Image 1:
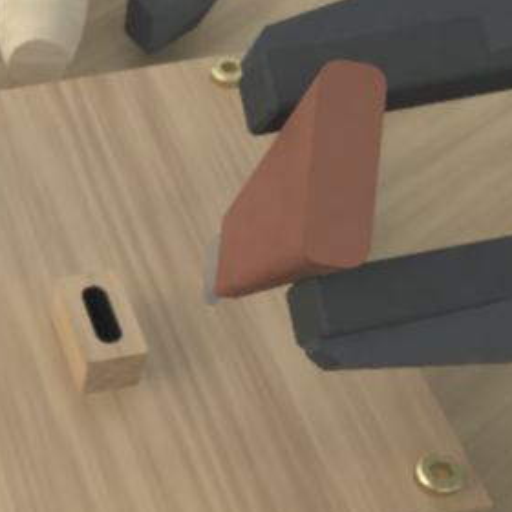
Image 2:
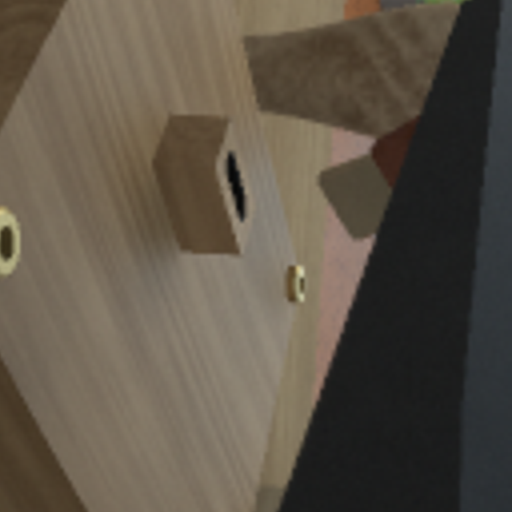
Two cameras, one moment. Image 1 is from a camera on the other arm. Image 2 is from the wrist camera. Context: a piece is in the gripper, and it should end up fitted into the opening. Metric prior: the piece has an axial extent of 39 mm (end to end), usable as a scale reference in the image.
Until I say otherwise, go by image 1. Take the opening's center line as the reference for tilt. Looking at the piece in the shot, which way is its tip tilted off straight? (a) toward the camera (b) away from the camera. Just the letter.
b
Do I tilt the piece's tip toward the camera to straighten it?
Yes.
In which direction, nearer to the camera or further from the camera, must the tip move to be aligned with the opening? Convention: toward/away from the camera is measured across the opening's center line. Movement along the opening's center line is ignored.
further
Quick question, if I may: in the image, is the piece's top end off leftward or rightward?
It is off 11° rightward.
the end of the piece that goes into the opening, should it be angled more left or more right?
right
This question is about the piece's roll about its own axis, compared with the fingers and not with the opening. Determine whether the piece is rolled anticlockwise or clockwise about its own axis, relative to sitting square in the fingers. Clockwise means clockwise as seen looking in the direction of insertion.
clockwise
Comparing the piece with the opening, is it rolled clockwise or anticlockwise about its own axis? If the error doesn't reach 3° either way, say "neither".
clockwise
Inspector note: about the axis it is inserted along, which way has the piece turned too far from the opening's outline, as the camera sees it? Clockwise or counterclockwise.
clockwise
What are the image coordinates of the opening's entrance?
(101, 314)
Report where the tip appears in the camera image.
(212, 272)
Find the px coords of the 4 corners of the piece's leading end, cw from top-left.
(207, 239), (223, 241), (216, 305), (200, 303)
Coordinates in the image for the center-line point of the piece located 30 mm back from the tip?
(306, 194)
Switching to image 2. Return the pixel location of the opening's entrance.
(236, 187)
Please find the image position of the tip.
(337, 207)
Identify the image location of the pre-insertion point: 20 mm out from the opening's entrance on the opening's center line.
(401, 191)
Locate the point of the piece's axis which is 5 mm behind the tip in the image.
(375, 193)
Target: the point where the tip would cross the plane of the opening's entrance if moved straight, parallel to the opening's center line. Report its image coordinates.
(203, 202)
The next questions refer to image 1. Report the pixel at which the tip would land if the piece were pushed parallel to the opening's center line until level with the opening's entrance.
(188, 344)
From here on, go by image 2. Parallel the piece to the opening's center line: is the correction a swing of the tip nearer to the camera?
yes
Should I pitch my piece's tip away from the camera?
No.
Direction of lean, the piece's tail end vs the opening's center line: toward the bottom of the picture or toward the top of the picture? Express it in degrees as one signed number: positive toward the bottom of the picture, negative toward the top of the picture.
-19
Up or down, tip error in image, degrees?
Down 19°
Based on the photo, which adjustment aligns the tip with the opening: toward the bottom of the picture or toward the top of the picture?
up
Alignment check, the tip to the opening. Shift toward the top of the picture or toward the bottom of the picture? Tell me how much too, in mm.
up, 2 mm
